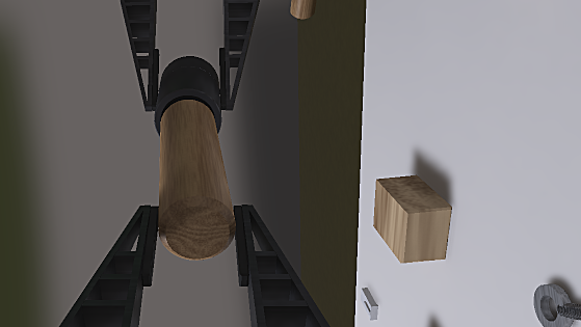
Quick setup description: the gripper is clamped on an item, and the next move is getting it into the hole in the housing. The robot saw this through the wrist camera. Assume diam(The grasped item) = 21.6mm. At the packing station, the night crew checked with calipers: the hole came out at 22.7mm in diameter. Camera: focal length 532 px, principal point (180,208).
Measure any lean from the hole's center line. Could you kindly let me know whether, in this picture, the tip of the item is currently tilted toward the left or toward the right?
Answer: The tip is tilted toward the left.
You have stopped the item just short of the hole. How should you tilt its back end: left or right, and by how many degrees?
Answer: Left, 3.2°
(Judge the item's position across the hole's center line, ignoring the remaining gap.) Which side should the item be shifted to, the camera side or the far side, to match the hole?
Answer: The far side, 2.7 mm.
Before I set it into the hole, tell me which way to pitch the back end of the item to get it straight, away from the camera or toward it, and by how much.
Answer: Away from the camera by 2.5°
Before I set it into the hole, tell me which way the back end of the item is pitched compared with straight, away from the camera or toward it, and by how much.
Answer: Toward the camera by 2.5°
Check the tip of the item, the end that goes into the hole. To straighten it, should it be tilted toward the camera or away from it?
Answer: Toward the camera
